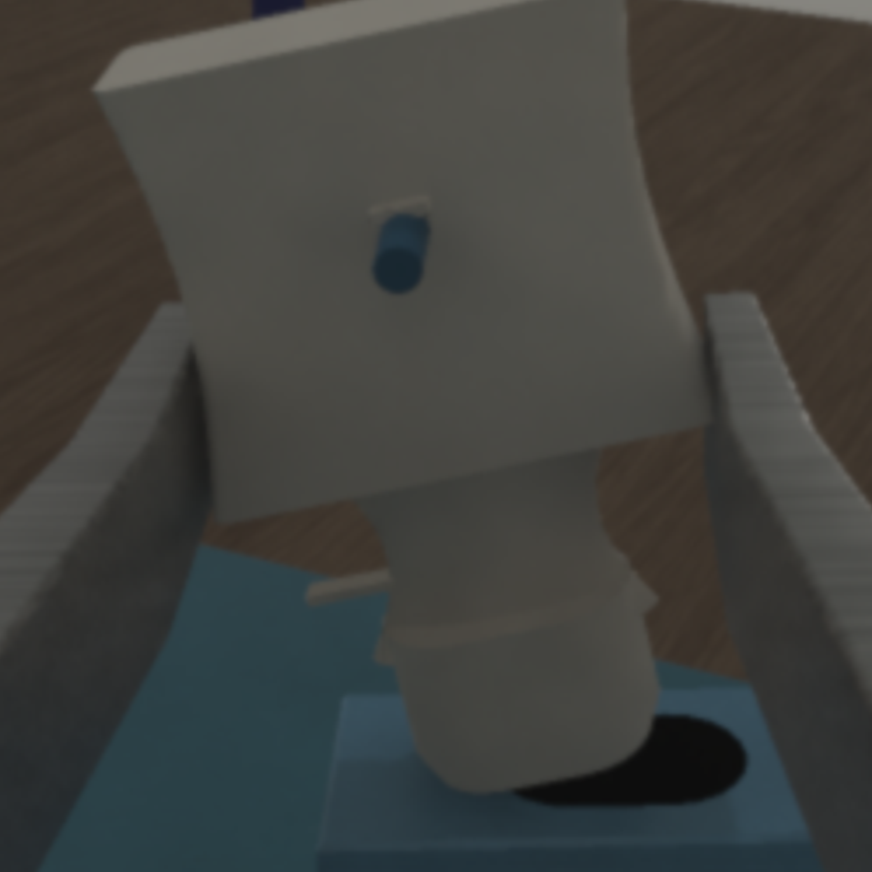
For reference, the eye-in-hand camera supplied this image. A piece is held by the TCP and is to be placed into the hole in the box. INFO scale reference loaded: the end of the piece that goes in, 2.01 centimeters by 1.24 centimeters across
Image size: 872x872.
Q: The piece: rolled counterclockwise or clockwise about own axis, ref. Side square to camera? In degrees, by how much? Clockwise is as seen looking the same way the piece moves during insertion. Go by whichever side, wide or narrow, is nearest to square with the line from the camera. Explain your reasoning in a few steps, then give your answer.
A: Across its leading end, its midline runs from [440, 764] to [648, 722]
Square to the camera, that would run from [440, 773] to [646, 714]
So it's rolled about 8° clockwise
Answer: clockwise, 8 degrees
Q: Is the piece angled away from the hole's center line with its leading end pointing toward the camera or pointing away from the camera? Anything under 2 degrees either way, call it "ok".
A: ok
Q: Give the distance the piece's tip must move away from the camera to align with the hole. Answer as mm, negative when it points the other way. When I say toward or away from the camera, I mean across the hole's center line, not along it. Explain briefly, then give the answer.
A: Leading end at [544, 743], hole at [620, 758]
Gap along the axis ≈ 1.9 mm
Pushed straight in, it lands at [544, 764]
Its miss has a component of 4.4 px toward the camera
Scale that way ≈ 7.19 px/mm
Offset = 4.4 / 7.19 = 0.6 mm
Answer: 0.6
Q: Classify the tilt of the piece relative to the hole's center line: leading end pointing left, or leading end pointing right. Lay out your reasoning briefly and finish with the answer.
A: Leading end at [544, 743]
50 mm back along its center line: [400, 164]
If it were straight, that would be at [533, 151]
The difference has a component of 132.9 px left
At about 13.3 px/mm, that's 132.9 / 13.3 = 10.0 mm
Its back end leans asin(10.0 / 50) = 12° that way, so its leading end points right
Answer: right
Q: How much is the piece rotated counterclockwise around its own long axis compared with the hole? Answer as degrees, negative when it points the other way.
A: 0
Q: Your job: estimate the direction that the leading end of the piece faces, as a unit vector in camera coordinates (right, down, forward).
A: [0.21, 0.95, 0.23]
